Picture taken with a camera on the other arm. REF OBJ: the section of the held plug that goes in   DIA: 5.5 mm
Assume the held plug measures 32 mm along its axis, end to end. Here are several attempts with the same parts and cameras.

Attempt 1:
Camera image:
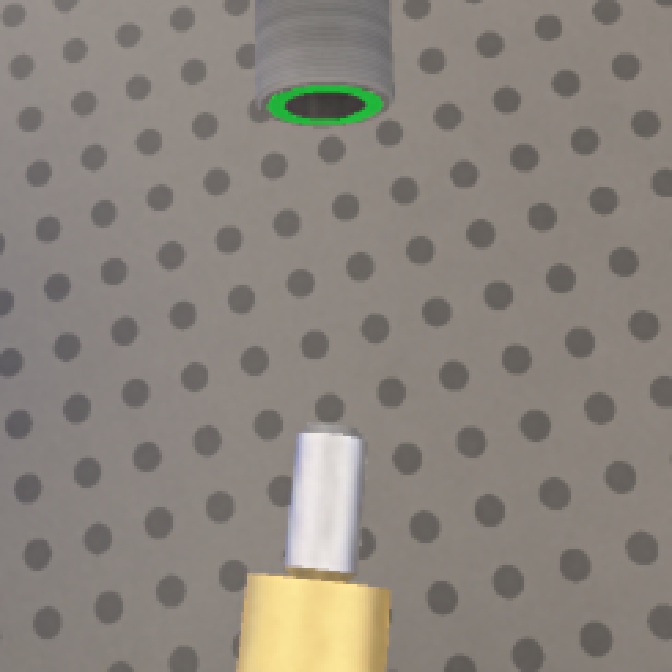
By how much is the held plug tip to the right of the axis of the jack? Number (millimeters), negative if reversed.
0

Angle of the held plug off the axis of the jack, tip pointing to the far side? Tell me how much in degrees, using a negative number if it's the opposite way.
0

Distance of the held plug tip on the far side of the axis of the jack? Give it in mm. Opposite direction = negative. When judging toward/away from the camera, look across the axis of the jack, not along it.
12

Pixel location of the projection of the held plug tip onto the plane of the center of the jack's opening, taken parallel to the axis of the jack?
[327, 154]

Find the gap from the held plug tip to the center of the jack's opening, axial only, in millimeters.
22 mm

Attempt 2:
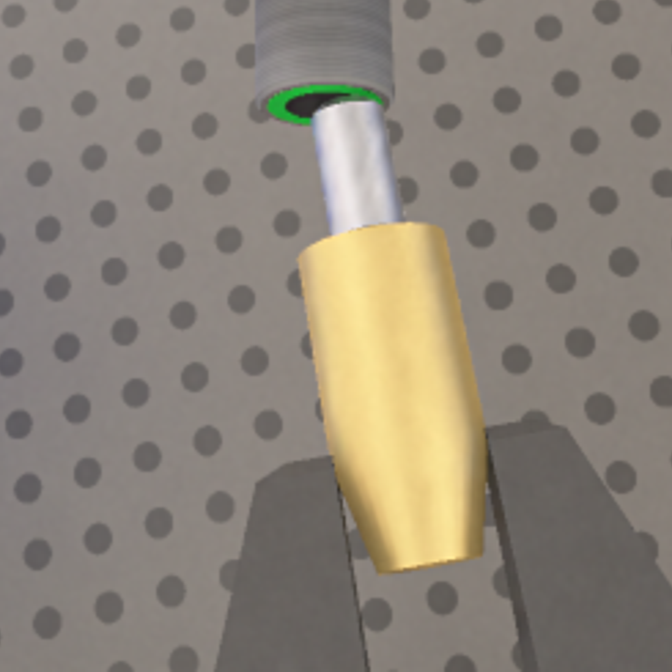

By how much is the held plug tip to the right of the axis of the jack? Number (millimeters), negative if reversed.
2

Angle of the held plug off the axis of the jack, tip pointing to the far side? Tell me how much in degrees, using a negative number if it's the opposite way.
1

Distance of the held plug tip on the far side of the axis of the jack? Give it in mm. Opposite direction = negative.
-1

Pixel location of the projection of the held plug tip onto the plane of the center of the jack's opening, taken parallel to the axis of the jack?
[345, 100]

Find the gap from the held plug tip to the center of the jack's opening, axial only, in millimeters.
0 mm

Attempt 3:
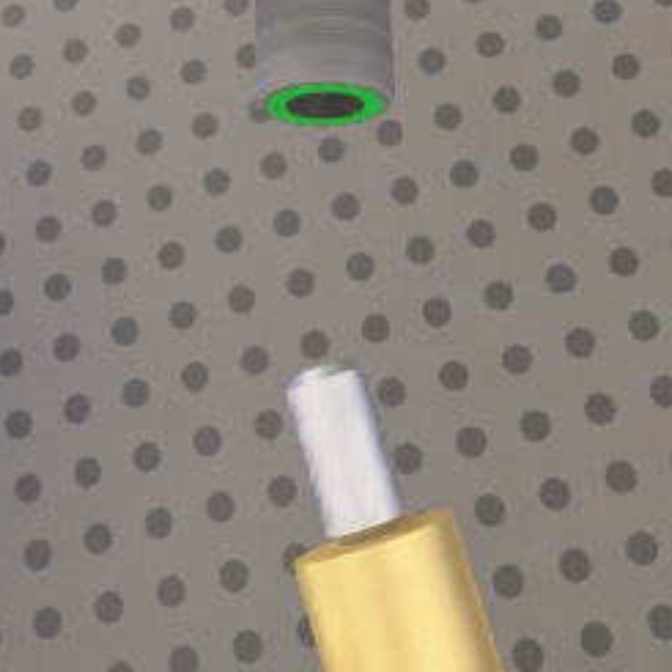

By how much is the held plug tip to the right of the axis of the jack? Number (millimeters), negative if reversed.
-1

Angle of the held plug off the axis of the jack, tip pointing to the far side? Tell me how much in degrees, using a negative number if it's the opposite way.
-9

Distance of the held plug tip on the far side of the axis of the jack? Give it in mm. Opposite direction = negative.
-5

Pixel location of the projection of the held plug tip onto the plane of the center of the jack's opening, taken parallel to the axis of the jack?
[315, 81]

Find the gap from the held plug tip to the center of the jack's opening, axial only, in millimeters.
20 mm

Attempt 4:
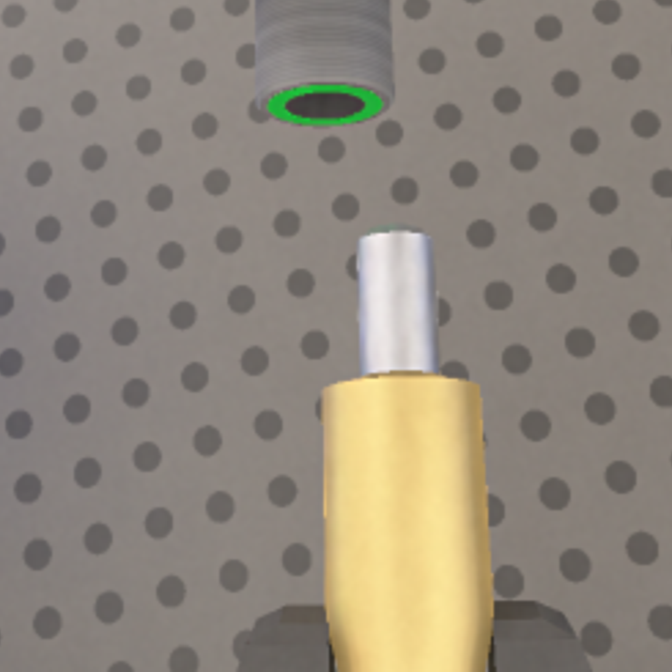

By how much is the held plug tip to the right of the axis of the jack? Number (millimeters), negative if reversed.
5

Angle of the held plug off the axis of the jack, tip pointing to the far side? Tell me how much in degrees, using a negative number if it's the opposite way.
0

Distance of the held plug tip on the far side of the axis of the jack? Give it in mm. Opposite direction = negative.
-2

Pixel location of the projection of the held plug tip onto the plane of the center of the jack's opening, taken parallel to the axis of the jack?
[389, 94]

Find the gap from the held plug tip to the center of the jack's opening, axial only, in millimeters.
10 mm

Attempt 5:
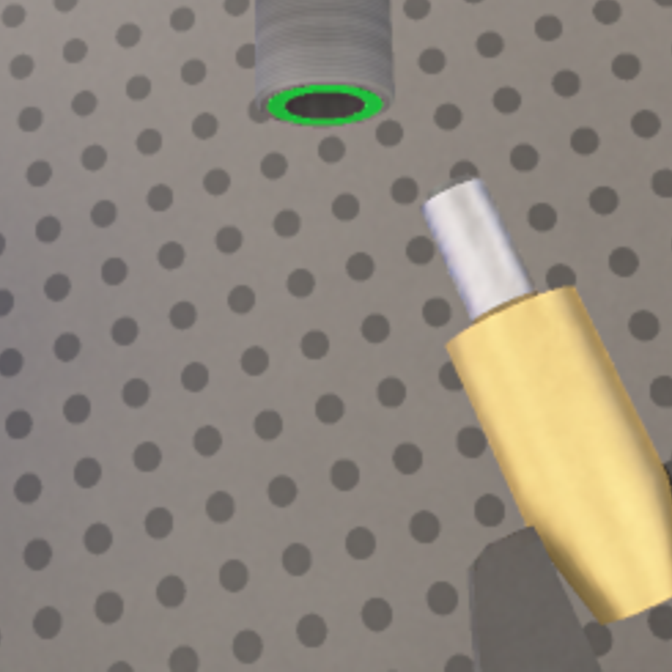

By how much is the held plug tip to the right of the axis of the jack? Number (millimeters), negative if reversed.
9

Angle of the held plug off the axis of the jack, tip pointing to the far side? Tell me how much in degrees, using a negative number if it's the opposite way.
-2

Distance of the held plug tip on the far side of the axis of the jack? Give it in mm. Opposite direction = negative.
6

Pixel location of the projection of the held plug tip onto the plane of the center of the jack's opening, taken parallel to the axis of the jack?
[444, 127]

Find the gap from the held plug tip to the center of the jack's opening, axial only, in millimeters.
5 mm

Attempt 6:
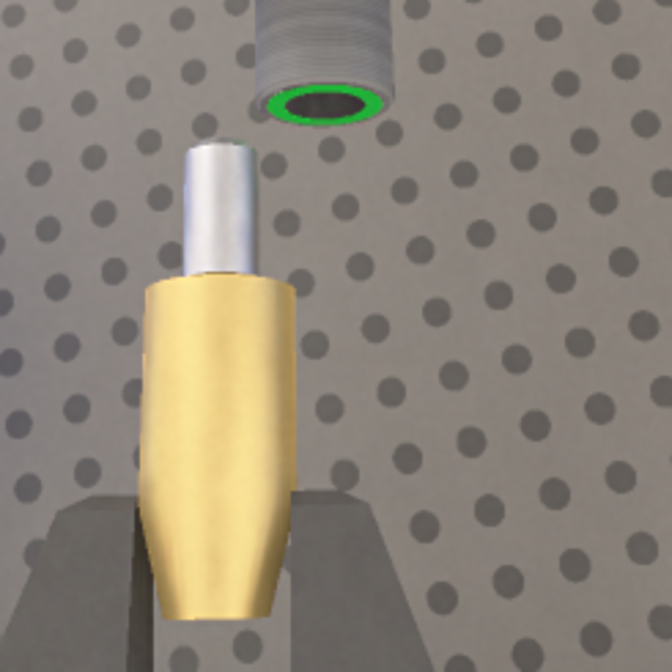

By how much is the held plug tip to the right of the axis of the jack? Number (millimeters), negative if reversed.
-8

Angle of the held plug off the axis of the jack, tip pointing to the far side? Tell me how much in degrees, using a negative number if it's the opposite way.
0

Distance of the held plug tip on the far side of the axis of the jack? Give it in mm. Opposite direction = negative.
0

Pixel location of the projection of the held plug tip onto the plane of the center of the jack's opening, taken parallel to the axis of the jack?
[222, 108]

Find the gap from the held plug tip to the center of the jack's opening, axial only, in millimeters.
3 mm

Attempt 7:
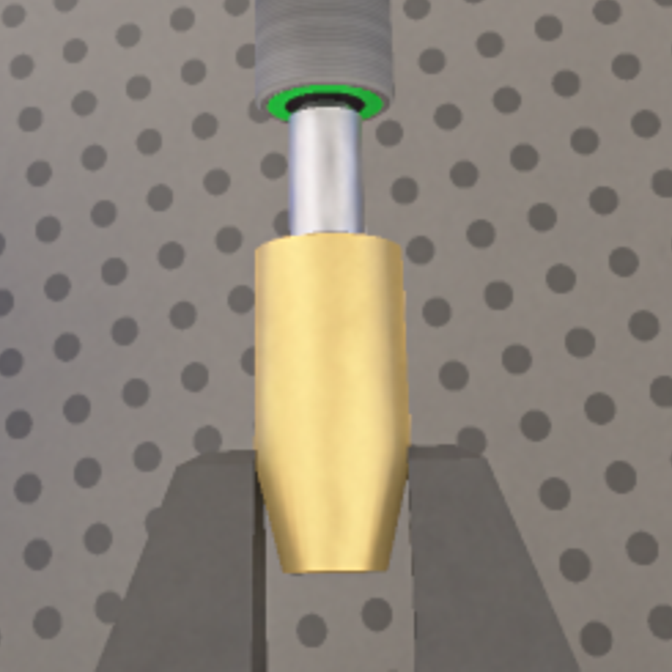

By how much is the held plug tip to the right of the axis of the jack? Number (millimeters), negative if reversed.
0

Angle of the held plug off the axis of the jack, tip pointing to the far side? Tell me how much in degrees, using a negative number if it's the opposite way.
0

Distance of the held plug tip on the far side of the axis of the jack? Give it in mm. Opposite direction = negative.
0

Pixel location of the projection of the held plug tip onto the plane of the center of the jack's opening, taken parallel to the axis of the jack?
[325, 105]

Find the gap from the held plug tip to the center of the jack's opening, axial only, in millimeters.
0 mm

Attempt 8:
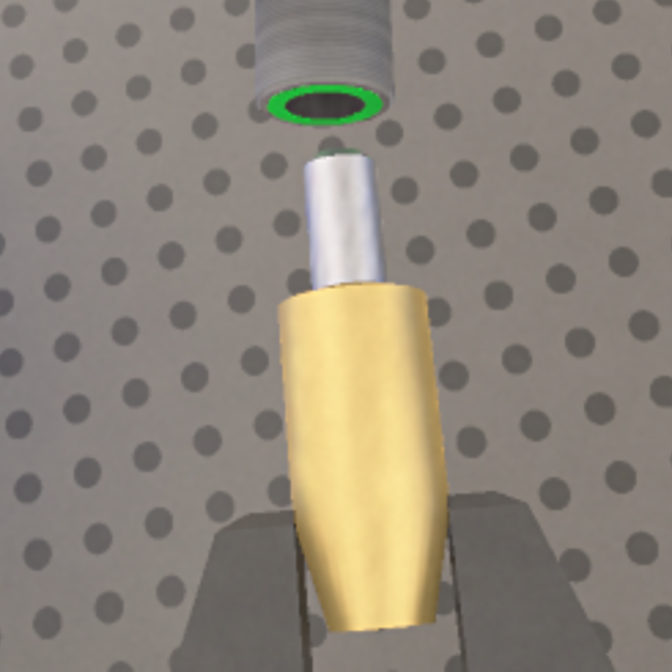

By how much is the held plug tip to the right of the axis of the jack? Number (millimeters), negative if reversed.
1

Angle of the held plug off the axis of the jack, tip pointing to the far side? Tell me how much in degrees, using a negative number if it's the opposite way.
0

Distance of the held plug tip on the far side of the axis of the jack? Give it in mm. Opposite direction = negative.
1

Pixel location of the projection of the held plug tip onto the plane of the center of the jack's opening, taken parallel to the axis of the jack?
[337, 108]

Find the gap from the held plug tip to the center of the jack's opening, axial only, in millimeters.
4 mm
